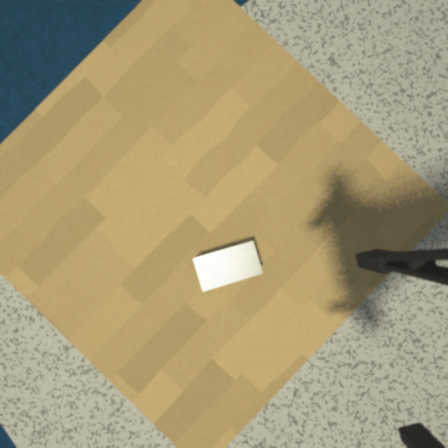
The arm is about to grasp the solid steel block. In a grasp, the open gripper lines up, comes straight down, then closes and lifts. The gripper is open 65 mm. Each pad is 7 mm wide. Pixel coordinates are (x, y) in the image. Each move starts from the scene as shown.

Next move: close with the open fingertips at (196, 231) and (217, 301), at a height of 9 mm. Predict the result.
It's held firmly, and lifts cleanly.

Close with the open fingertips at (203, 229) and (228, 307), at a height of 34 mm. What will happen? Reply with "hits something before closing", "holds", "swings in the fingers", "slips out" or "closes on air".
closes on air

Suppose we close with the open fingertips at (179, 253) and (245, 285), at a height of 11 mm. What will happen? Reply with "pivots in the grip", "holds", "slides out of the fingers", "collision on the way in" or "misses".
slides out of the fingers

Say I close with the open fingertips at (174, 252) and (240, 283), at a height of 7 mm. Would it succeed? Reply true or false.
false

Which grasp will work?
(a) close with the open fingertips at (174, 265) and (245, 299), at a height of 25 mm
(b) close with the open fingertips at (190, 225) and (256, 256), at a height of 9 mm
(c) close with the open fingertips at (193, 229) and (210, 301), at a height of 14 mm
(c)

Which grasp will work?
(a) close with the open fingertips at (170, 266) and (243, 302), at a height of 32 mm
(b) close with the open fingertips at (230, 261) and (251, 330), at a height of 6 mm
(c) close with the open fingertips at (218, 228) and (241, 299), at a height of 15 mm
(c)

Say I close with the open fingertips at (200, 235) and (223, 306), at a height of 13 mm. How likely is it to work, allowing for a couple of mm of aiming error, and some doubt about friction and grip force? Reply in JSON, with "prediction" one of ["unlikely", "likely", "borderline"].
{"prediction": "likely"}

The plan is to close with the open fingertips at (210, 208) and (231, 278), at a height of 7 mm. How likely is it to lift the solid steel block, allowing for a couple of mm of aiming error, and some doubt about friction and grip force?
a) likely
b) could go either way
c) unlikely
b
